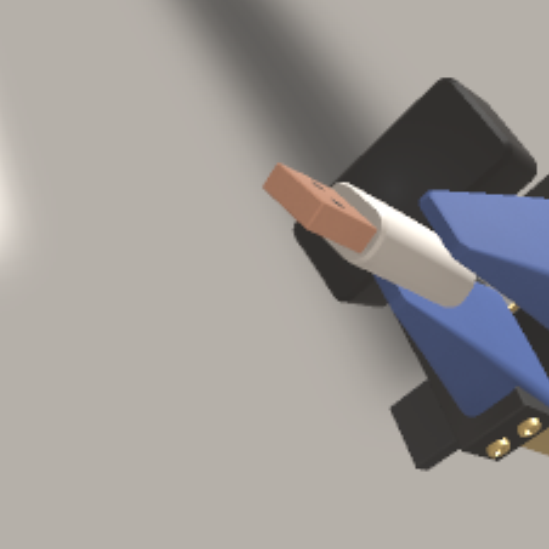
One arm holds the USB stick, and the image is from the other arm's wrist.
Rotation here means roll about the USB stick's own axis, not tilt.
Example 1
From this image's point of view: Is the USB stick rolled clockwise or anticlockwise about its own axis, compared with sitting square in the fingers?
anticlockwise
